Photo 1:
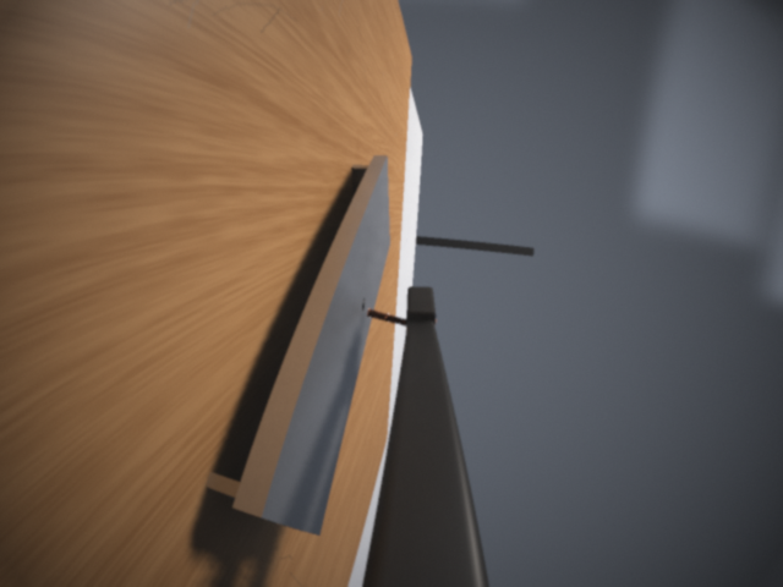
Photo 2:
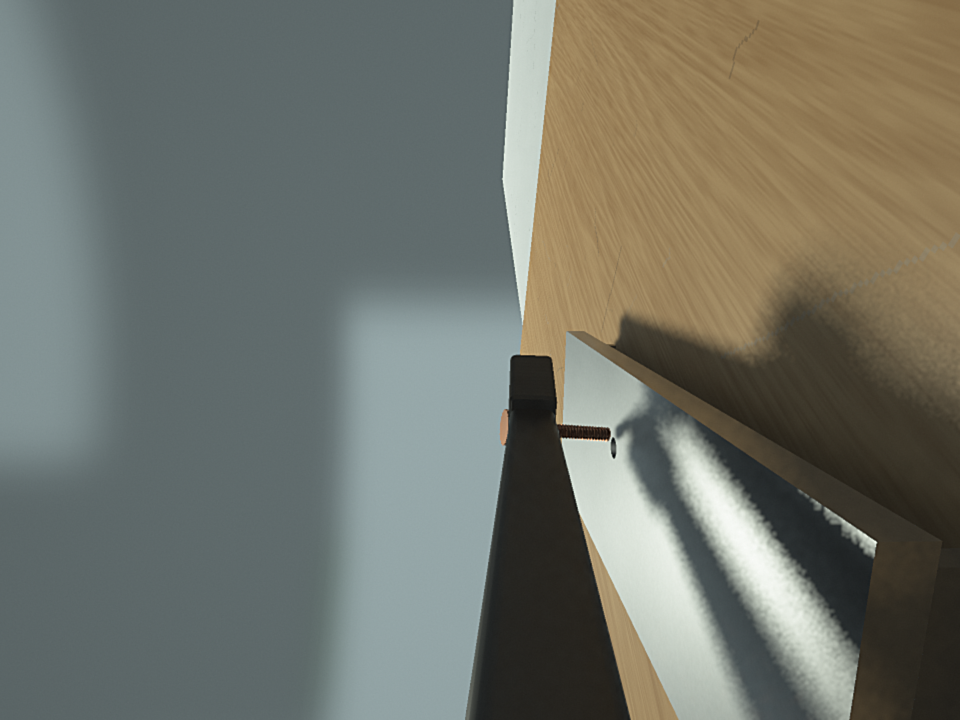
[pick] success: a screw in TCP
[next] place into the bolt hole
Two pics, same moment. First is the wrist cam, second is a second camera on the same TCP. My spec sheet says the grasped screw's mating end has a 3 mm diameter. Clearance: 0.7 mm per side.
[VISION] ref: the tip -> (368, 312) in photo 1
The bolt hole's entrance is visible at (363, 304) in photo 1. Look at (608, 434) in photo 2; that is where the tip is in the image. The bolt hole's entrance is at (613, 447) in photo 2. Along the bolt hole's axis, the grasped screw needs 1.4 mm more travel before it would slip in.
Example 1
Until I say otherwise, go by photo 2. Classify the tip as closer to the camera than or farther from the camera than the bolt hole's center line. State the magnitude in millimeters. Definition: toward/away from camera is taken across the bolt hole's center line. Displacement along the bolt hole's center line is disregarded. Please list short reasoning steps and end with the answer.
Photo 2: tip at (608, 434), bolt hole at (613, 447)
Photo 1: tip at (368, 312), bolt hole at (363, 304)
Let g be the gap along the axis, d the offset away from photo 2's camera, and s the offset downward in photo 2
s ≈ -2.8 mm
In photo 2 it looks 0.9 mm out along the axis: 0.96 g + 0.27 d = 0.9
In photo 1 it looks 2.3 mm across the axis (down is positive): -0.93 d - 0.37 s = 2.3
Solving: g = 1.3 mm, d = -1.4 mm
Answer: 1.4 mm closer
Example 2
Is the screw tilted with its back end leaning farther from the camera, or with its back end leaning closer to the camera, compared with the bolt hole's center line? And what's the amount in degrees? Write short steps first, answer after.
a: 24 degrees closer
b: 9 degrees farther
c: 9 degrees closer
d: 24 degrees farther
If it were straight, the screw would be seen about 75° from end-on
It's seen about 66° from end-on
Its back end leans 75 - 66 = 9° closer to the camera, so its tip points farther from the camera
Answer: c
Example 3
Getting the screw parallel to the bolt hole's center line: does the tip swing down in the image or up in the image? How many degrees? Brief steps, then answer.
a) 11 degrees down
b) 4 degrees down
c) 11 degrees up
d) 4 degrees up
Tip at (608, 434)
20 mm back along its center line: (513, 427)
If it were straight, that would be at (510, 434)
The difference has a component of 6.6 px up in the image
At about 5.02 px/mm, that's 6.6 / 5.02 = 1.3 mm
Its back end leans asin(1.3 / 20) = 4° that way, so its tip points down in the image
Answer: d
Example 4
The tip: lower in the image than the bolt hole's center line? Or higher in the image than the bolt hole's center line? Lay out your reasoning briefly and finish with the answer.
Tip at (608, 434), bolt hole at (613, 447)
Gap along the axis ≈ 1.4 mm
Pushed straight in, it lands at (614, 434)
Its miss has a component of 13.6 px up in the image
Scale that way ≈ 4.91 px/mm
Offset = 13.6 / 4.91 = 2.8 mm
Answer: higher
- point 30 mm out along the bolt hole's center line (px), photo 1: (457, 314)
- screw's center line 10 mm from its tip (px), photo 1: (397, 320)
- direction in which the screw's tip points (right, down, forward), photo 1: [-0.96, -0.25, 0.13]
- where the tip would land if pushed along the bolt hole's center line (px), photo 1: (364, 311)
